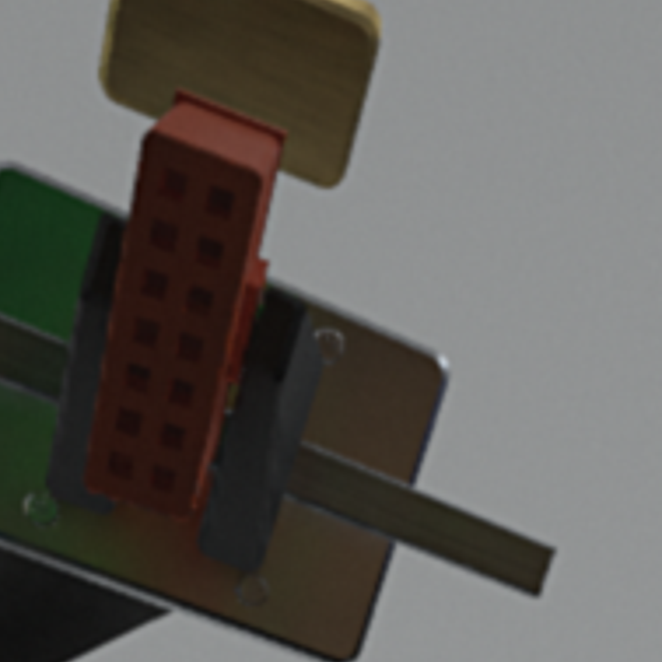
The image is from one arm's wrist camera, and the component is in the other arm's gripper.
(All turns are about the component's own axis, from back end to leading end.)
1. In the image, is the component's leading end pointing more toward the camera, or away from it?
toward

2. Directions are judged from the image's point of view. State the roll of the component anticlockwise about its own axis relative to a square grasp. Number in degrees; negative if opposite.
4
